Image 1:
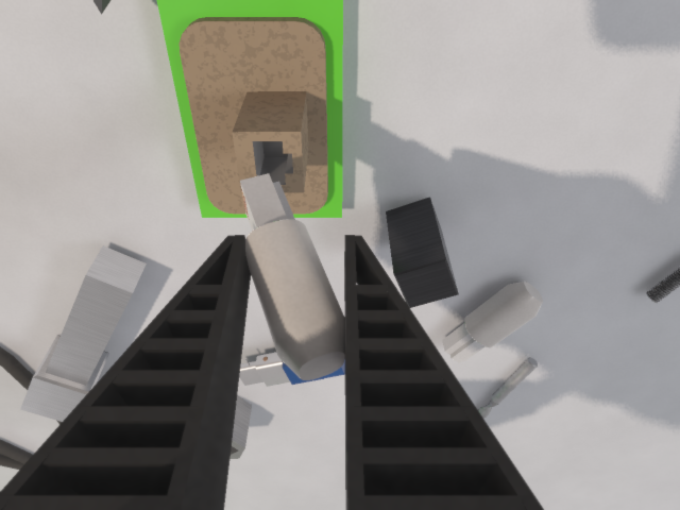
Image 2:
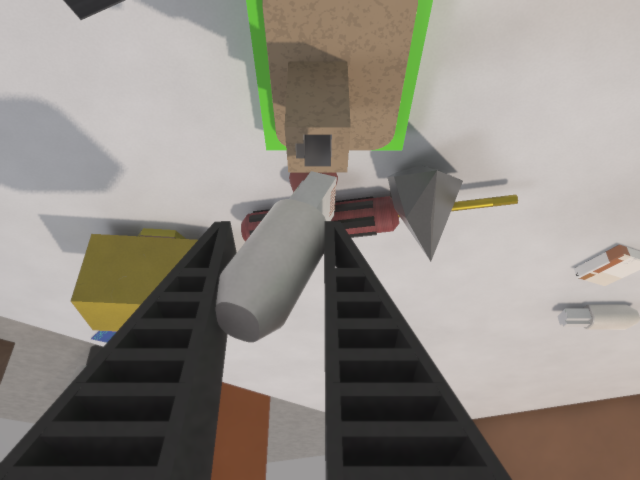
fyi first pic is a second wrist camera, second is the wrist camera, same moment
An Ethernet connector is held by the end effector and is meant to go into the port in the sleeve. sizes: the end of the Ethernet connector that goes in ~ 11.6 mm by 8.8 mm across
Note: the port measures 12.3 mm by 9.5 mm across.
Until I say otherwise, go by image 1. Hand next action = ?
Tilt the Ethernet connector's back end 25 degrees left and 10 degrees closer to the camera, pivoting on its tip. Move the Ethernet connector 1.4 mm right. Then slide it straight in.

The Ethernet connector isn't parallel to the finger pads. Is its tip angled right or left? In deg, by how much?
21 degrees left
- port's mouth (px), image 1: (269, 163)
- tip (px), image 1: (256, 193)
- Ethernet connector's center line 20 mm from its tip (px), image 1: (282, 261)
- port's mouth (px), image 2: (317, 151)
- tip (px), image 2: (323, 193)
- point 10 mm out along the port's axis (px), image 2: (317, 180)
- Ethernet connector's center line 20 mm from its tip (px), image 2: (291, 241)
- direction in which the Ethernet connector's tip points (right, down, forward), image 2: [0.36, -0.60, 0.72]
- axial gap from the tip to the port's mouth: 14.2 mm
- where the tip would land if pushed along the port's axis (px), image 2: (323, 151)
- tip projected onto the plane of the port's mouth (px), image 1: (263, 163)
